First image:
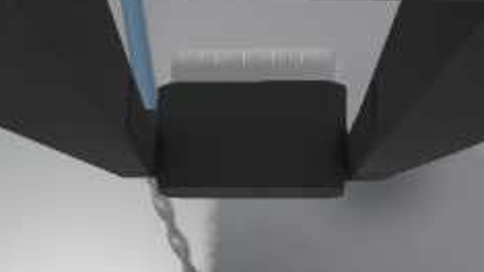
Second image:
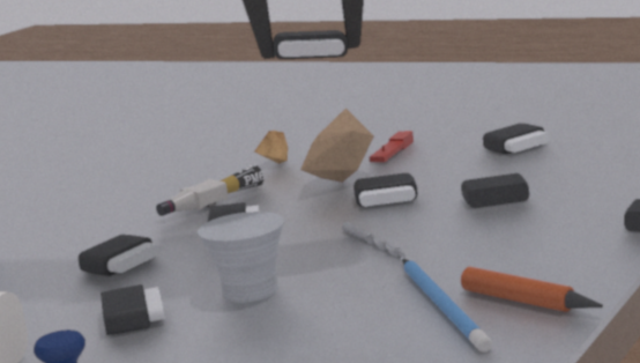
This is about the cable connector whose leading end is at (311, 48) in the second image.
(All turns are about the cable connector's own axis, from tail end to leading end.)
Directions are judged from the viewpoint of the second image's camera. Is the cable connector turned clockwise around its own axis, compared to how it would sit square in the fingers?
yes
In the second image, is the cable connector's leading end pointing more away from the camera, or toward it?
toward
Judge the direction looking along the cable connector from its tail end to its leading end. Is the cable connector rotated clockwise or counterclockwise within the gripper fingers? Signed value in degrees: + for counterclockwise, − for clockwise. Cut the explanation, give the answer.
5
